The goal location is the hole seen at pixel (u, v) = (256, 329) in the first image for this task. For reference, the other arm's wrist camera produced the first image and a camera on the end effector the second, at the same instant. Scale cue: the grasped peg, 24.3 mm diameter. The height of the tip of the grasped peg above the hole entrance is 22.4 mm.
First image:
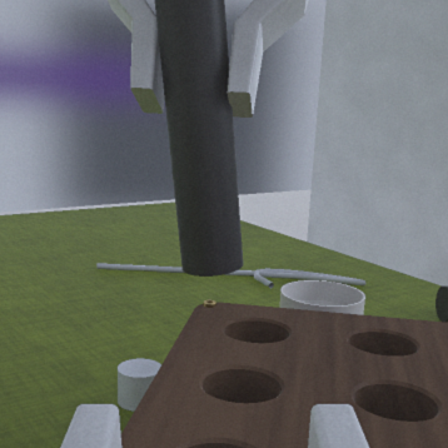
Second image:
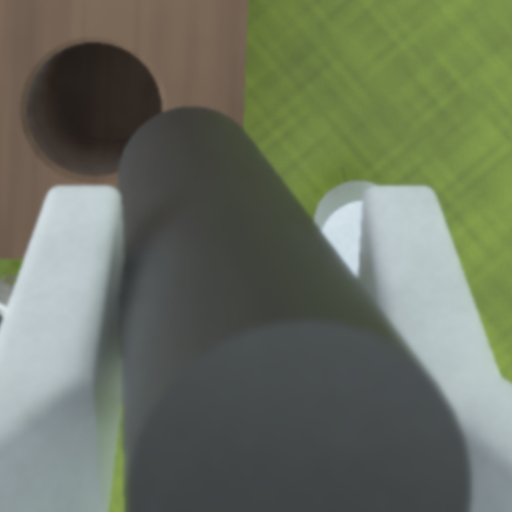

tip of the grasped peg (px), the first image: (212, 266)
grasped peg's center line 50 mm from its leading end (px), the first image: (201, 138)
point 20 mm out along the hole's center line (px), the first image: (259, 280)
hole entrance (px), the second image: (93, 110)
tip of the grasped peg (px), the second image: (190, 178)
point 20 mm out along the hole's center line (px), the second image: (78, 133)
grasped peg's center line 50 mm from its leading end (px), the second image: (217, 257)
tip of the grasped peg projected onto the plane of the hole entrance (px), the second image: (195, 148)
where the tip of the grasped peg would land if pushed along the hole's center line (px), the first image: (210, 319)
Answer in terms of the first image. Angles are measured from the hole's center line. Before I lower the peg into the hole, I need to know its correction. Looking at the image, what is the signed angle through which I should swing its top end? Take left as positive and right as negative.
-7°
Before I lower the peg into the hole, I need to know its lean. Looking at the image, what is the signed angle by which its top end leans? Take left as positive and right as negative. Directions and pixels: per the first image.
7°
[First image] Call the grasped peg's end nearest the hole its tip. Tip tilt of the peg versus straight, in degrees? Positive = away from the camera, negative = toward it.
+3°
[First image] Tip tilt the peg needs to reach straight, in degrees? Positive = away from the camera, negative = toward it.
-3°
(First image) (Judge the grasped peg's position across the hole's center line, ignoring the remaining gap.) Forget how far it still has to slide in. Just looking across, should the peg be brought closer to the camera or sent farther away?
closer
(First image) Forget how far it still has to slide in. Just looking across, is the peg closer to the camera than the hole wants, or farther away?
farther away
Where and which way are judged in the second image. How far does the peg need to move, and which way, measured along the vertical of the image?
7 mm toward the top
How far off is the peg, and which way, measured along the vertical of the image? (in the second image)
7 mm toward the bottom
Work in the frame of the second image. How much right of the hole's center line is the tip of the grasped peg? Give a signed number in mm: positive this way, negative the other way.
19
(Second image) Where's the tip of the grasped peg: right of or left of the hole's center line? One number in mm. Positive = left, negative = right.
-19
